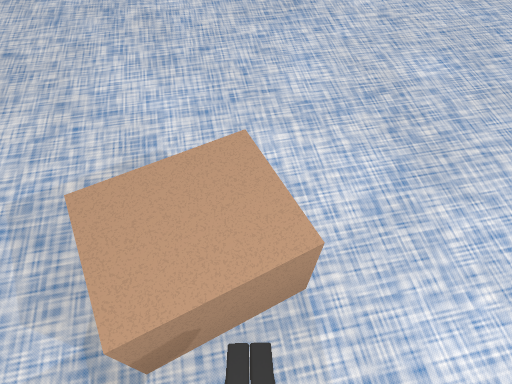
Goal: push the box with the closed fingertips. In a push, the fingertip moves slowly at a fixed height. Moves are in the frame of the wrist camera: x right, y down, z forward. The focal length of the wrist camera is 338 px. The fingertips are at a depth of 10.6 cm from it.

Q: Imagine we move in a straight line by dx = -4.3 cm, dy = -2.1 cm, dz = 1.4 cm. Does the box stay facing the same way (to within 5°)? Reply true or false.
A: false

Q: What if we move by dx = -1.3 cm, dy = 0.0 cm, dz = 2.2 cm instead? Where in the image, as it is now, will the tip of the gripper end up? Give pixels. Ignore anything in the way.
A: (215, 328)

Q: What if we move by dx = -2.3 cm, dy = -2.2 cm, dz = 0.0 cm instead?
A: (174, 289)

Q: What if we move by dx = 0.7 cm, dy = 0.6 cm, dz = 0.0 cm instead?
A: (272, 377)

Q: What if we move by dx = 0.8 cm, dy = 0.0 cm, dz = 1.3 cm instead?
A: (272, 339)

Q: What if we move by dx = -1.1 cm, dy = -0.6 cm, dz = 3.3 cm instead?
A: (224, 304)

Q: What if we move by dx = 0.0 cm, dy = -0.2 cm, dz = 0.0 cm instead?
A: (249, 352)
